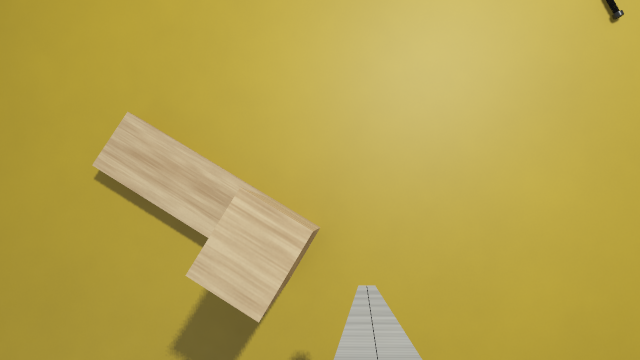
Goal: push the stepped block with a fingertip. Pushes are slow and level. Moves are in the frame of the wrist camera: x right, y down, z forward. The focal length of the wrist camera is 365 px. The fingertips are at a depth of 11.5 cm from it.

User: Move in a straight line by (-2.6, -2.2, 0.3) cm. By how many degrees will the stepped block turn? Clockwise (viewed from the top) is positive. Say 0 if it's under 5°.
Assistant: -8

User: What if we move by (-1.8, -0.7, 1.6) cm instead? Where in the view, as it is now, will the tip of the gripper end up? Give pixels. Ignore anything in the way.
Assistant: (309, 267)

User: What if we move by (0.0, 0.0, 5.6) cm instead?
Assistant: (350, 261)
